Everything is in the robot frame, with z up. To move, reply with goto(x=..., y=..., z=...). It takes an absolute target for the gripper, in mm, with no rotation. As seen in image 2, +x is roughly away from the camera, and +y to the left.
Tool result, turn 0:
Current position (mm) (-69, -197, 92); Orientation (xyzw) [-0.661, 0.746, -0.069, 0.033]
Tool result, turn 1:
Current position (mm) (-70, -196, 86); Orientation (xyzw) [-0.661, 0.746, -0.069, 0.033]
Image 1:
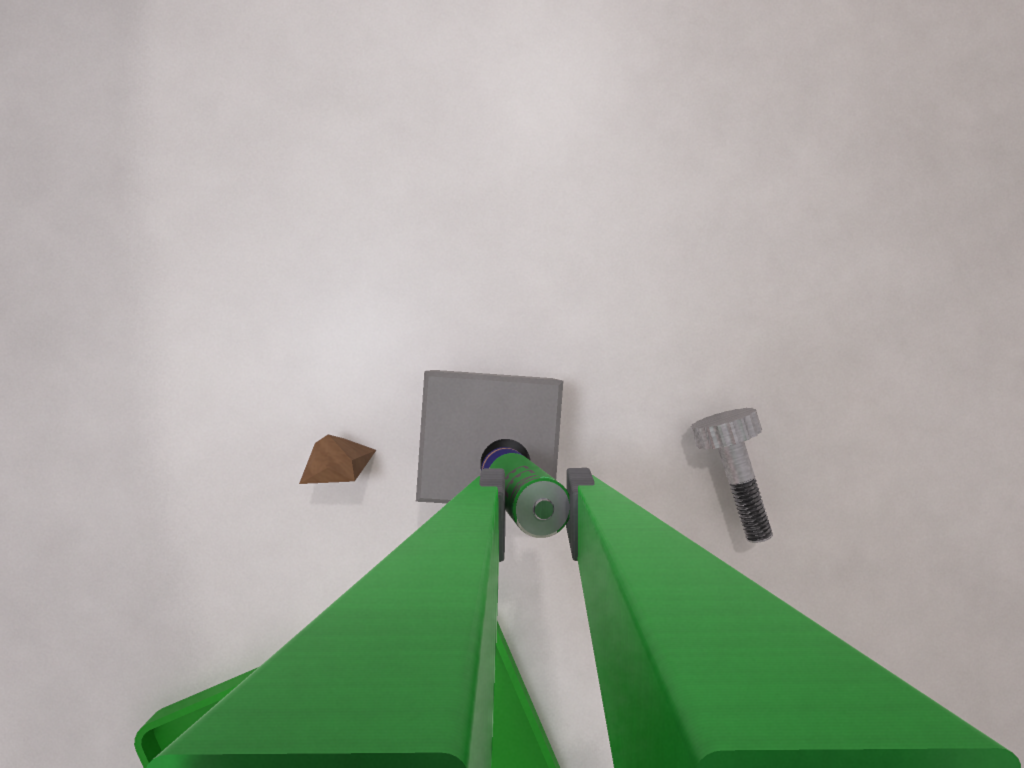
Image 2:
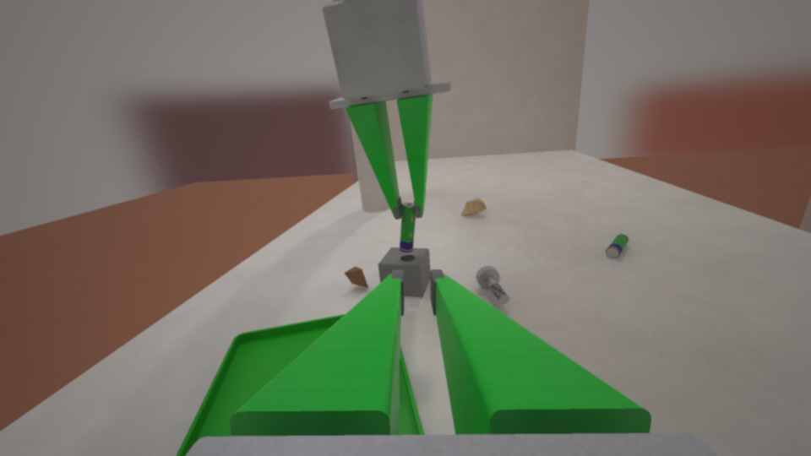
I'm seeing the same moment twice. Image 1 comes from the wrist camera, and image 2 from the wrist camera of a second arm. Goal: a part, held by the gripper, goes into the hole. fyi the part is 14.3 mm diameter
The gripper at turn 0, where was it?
(-69, -197, 92)
